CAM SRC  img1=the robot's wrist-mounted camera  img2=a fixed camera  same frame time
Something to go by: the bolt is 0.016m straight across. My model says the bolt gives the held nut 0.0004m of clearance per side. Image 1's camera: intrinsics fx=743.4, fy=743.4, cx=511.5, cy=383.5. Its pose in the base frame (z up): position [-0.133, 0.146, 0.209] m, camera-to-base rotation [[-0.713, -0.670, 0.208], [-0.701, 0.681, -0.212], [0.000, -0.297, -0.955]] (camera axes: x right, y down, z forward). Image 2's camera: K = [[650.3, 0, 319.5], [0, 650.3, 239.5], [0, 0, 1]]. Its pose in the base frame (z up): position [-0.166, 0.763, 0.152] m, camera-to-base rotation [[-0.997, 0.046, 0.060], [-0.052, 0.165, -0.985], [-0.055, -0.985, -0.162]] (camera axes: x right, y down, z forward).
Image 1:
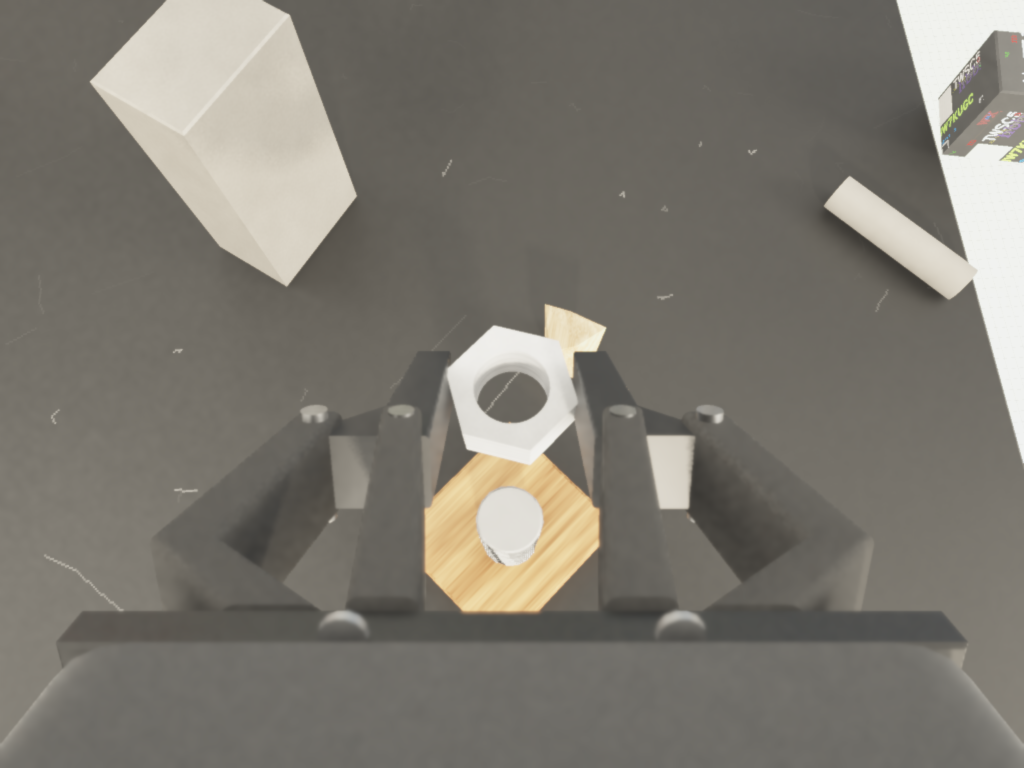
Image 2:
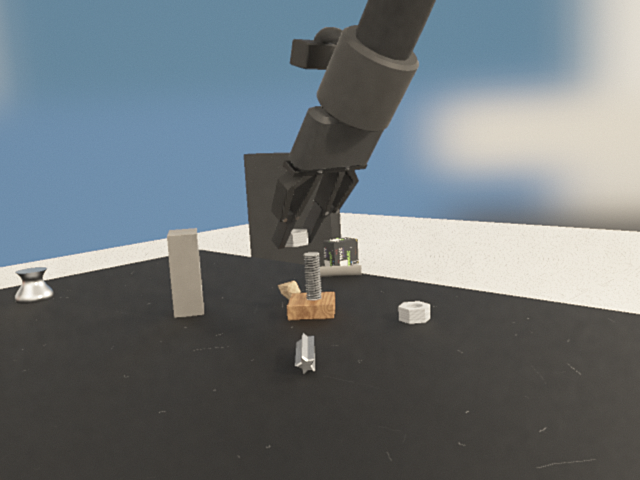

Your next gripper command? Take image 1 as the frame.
Shift the held nut 0.7 mm left and 25.6 mm down in the image. Then slide it straight on.
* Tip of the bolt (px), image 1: (509, 519)
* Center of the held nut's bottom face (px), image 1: (512, 405)
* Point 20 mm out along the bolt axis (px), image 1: (509, 507)
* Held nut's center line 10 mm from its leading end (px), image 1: (511, 391)
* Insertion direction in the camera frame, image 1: [0.00, 0.30, 0.95]
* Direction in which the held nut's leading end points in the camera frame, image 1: [0.02, 0.32, 0.95]
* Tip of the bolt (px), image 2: (311, 253)
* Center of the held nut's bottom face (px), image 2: (295, 244)
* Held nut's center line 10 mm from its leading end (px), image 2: (294, 234)
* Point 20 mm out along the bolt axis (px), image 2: (310, 233)
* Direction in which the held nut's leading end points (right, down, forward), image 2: [0.09, 0.98, 0.15]
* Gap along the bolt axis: 6.7 mm
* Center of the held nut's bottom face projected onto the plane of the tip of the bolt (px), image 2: (295, 251)
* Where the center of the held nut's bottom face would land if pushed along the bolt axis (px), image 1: (512, 412)
